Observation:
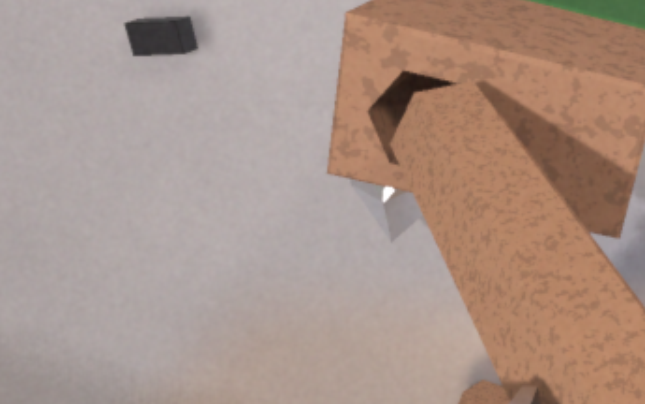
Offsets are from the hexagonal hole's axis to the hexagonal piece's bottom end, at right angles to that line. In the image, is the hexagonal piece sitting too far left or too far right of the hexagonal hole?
Right
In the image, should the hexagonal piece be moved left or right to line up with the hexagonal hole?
Left
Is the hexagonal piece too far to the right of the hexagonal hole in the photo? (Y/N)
Y
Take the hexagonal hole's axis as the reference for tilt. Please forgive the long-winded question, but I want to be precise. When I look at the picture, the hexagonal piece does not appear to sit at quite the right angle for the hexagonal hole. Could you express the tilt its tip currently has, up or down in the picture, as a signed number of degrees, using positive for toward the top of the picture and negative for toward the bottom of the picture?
+11°
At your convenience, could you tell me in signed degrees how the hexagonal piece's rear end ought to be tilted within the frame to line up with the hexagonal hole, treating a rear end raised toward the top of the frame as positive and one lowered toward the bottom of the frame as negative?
+11°
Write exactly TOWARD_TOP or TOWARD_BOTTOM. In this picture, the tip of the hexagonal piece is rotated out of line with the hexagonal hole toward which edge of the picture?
TOWARD_TOP
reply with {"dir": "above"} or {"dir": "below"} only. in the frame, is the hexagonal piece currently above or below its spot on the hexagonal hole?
{"dir": "above"}
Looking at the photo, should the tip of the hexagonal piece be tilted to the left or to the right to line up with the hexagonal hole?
To the right.
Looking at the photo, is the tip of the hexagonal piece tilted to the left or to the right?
To the left.
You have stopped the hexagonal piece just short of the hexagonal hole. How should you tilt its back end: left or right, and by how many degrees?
Left, 30°
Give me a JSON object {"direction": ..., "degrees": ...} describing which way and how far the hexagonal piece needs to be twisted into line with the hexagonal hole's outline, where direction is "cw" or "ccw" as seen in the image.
{"direction": "cw", "degrees": 14}
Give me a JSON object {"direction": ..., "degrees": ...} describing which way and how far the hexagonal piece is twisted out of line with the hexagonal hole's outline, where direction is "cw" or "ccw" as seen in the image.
{"direction": "ccw", "degrees": 14}
